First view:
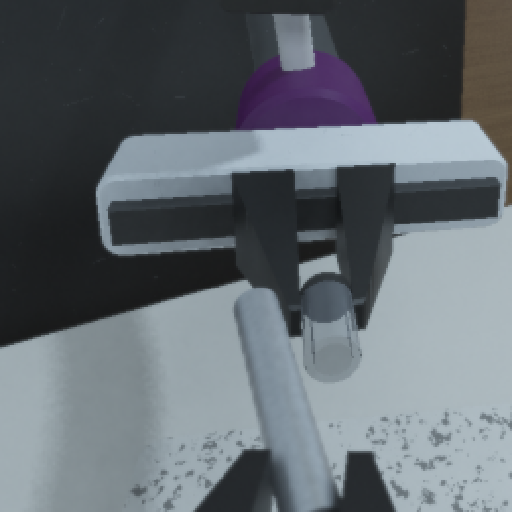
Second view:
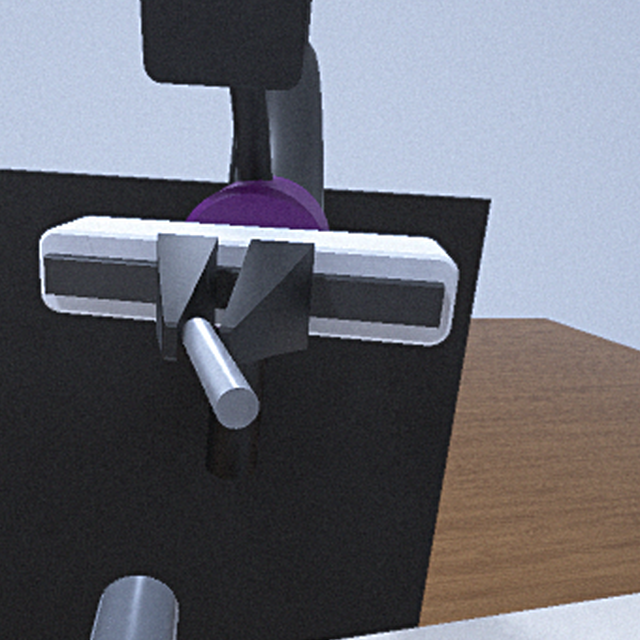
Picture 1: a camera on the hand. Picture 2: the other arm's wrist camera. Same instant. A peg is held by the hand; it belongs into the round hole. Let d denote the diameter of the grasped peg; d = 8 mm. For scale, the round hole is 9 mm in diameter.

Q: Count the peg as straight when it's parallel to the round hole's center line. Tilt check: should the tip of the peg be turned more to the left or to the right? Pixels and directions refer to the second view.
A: left
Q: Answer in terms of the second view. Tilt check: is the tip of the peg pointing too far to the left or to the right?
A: right
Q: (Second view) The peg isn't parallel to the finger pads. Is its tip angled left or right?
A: right
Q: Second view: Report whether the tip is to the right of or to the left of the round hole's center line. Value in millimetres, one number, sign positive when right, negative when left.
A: 14
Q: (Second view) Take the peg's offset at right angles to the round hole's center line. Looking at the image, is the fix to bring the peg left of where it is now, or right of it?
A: The fix is to bring it left.
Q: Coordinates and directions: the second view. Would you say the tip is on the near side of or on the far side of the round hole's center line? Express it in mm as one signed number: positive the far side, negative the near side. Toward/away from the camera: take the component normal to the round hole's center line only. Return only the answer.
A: -30
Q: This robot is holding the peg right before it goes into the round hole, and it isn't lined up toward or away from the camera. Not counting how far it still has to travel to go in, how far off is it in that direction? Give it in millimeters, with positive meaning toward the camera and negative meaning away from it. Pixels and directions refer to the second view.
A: +30 mm
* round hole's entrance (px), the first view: (333, 359)
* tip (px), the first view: (255, 306)
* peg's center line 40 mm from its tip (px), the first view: (307, 500)
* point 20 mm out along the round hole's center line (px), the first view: (341, 433)
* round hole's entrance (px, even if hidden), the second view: (138, 608)
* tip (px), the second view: (237, 408)
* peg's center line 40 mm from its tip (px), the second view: (199, 339)
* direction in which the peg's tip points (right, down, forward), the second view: [0.20, 0.26, -0.95]
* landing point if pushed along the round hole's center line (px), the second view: (241, 454)
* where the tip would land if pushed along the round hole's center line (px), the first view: (257, 254)
